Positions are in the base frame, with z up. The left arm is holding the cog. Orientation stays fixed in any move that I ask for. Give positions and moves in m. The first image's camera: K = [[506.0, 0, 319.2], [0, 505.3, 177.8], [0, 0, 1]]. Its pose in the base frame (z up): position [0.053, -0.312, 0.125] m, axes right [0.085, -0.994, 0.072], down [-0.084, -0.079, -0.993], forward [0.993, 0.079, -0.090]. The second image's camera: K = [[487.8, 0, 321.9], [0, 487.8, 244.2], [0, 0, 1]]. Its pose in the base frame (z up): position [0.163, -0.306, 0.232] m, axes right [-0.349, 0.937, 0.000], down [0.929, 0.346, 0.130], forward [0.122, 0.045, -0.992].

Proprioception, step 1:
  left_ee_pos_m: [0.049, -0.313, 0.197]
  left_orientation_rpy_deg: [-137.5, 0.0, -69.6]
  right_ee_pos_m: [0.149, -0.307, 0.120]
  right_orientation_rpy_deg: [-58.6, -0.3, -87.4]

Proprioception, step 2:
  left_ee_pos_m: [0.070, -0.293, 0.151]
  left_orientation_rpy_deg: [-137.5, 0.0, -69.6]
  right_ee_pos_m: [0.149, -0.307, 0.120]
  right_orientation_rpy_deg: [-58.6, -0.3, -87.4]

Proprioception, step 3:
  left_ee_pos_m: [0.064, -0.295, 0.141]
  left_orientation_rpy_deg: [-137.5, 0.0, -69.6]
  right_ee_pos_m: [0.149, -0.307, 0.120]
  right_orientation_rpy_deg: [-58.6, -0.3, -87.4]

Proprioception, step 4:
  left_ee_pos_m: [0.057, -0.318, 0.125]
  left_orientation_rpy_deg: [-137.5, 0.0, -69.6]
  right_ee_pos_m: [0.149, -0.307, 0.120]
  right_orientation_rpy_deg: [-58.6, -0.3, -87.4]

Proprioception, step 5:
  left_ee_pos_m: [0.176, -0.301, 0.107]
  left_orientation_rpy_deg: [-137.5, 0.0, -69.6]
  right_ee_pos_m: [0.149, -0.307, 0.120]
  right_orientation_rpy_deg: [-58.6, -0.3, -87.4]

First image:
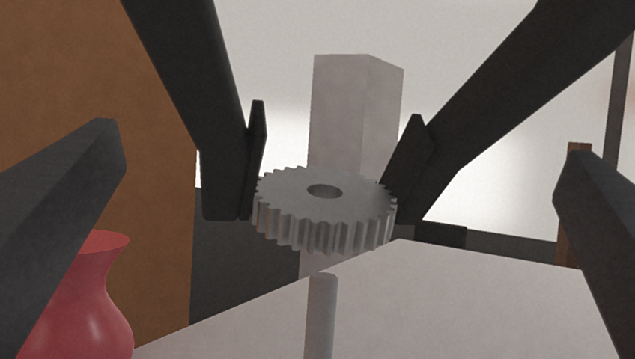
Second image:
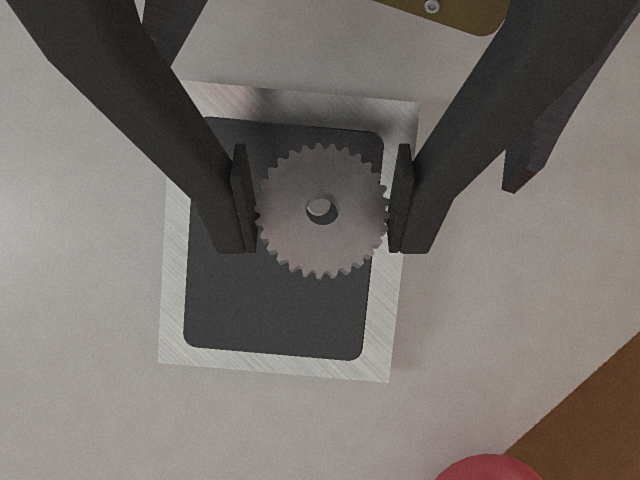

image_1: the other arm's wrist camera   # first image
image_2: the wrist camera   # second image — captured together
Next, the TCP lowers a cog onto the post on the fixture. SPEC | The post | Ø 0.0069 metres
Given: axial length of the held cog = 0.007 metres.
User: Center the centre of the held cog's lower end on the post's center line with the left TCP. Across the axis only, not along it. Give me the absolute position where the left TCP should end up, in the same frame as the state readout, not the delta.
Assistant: [0.174, -0.303, 0.107]
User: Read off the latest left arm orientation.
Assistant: [-137.5, 0.0, -69.6]
